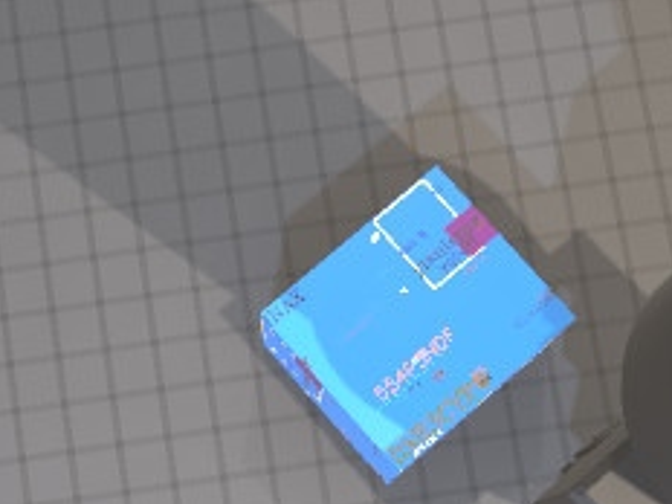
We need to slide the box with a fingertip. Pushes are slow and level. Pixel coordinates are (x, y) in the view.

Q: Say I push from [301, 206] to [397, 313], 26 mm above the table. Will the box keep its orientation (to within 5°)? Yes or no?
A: Yes
